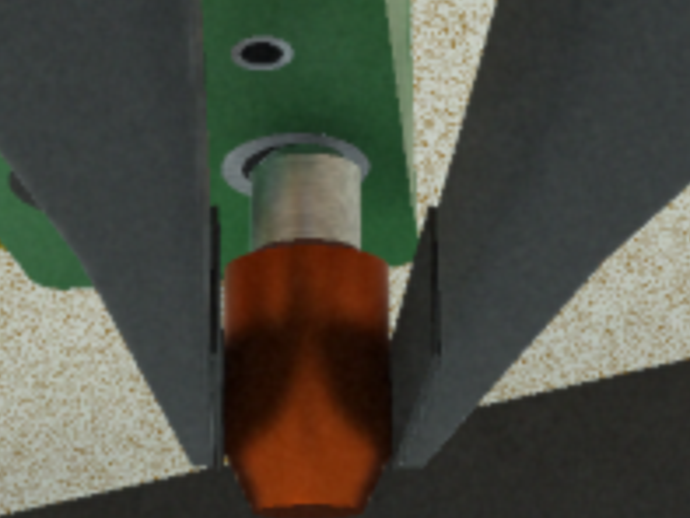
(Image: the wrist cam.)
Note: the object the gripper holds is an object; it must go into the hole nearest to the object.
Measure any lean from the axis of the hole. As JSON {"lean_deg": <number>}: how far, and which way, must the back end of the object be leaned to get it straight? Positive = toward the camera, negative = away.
{"lean_deg": 6}

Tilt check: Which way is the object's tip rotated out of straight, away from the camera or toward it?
The tip is rotated 6° toward the camera.

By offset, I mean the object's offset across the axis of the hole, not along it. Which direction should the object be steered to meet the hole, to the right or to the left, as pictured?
It should be steered to the left.

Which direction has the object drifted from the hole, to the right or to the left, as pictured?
It has drifted to the right.

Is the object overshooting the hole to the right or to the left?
right

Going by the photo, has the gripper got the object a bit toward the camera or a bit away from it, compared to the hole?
A bit toward the camera, 9 mm.
